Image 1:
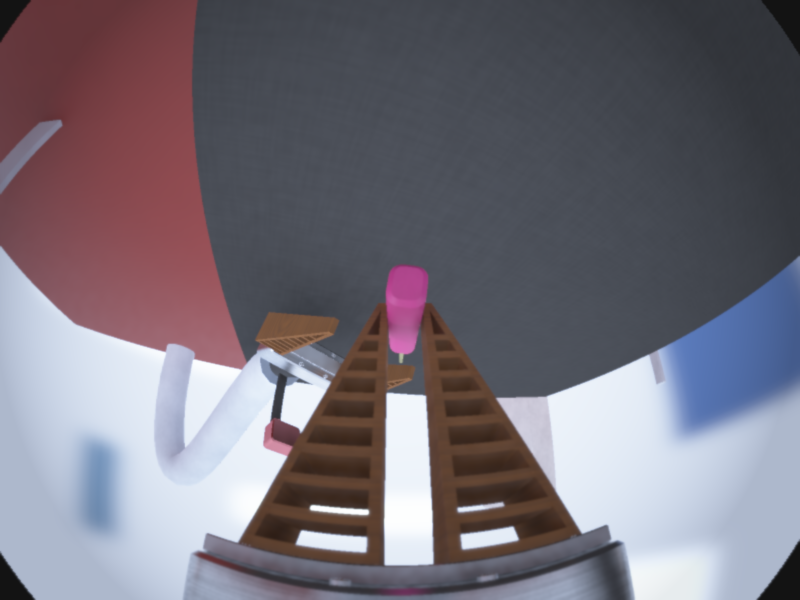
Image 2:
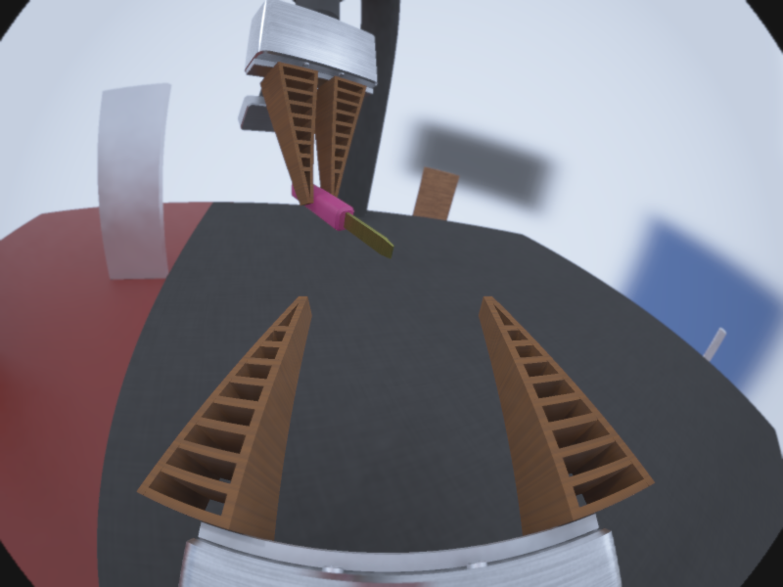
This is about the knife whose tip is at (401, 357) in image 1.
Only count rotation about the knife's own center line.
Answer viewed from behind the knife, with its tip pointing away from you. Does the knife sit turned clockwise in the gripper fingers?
yes
